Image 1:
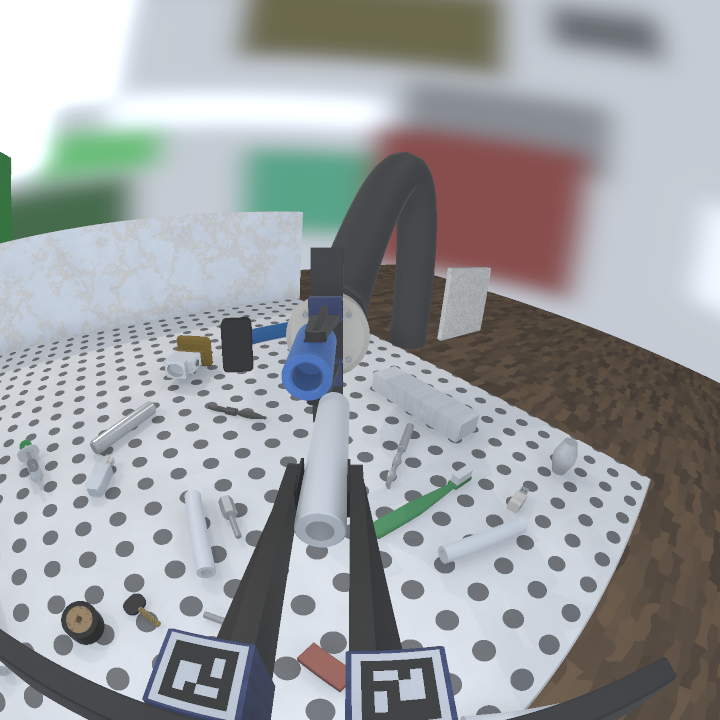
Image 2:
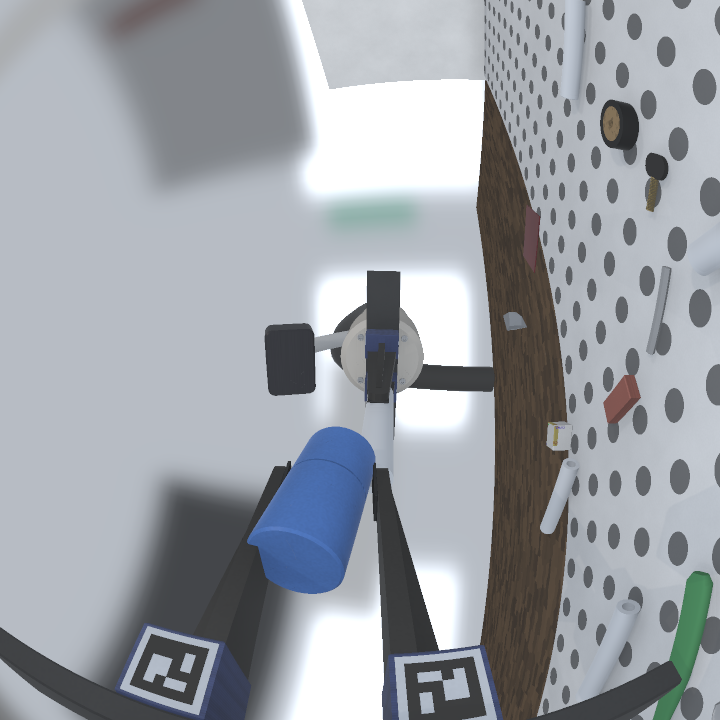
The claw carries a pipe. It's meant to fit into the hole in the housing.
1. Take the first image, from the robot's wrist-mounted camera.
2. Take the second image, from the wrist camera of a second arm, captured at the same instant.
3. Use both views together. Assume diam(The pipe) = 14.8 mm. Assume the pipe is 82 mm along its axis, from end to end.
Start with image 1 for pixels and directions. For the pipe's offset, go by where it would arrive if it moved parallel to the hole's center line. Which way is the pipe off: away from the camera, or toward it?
away

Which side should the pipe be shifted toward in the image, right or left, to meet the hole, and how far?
Left, 14.9 mm

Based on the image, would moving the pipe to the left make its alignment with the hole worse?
No

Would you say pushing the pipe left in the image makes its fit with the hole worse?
No

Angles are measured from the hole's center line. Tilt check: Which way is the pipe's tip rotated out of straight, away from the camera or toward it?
The tip is rotated 6° away from the camera.

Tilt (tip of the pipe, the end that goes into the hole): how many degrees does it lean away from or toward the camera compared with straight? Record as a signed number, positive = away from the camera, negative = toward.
6°
